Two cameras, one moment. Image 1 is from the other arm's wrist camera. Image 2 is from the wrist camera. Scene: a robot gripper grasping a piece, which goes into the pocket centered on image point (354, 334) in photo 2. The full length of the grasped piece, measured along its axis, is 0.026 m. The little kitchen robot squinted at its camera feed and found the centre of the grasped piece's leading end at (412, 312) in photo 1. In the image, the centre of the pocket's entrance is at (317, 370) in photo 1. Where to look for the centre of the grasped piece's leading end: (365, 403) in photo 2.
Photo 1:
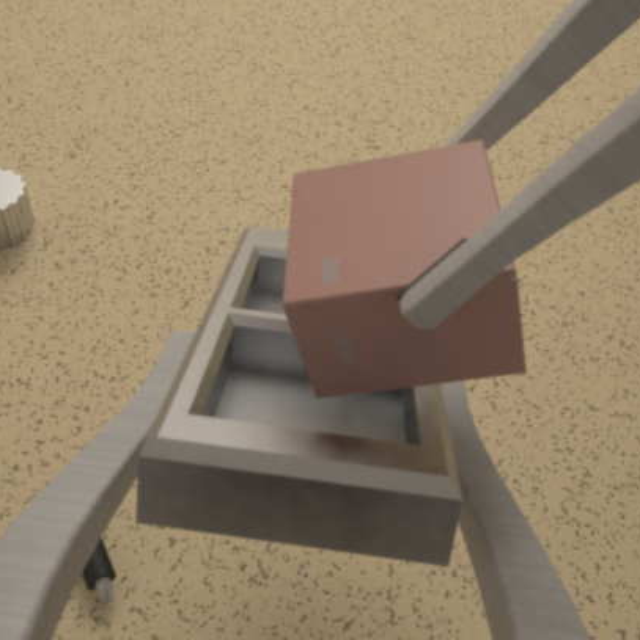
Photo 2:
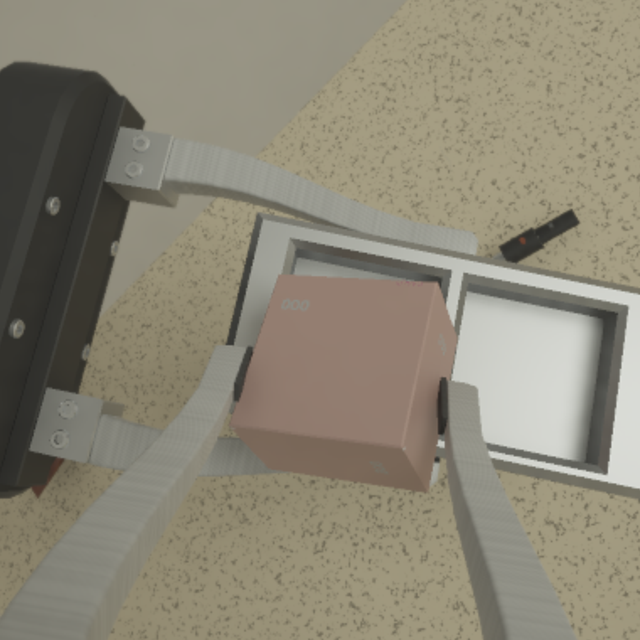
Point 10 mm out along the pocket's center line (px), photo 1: (323, 326)
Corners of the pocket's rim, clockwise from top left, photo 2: (295, 246), (443, 275), (416, 427), (262, 395)
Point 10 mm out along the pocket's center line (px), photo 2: (355, 329)
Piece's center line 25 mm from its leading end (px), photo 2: (335, 353)
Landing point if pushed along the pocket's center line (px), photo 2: (363, 406)
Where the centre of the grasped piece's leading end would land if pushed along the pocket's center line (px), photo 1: (402, 368)
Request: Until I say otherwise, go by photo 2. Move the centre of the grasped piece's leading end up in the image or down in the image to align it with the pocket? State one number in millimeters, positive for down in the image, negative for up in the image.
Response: -18.2
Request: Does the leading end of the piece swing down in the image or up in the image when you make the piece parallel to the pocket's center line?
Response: Up
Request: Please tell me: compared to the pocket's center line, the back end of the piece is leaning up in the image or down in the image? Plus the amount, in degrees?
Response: Up, 22°
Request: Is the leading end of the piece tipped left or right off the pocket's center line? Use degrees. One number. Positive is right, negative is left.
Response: 17
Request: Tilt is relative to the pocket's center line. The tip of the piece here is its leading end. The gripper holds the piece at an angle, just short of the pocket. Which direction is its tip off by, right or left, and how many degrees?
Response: Right, 17 degrees
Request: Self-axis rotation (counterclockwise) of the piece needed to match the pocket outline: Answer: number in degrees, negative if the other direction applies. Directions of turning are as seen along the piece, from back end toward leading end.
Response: 0
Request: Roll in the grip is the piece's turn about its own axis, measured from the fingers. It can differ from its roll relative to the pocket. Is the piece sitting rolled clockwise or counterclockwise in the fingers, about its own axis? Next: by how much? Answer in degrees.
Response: Clockwise, 6°
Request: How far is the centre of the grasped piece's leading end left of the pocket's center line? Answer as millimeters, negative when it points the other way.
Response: -2.1
